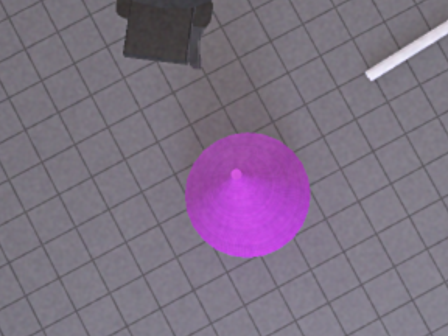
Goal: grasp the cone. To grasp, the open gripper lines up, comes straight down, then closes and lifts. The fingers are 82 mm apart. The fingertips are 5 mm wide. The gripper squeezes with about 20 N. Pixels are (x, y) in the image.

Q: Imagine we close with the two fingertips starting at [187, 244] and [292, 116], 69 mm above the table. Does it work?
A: Yes
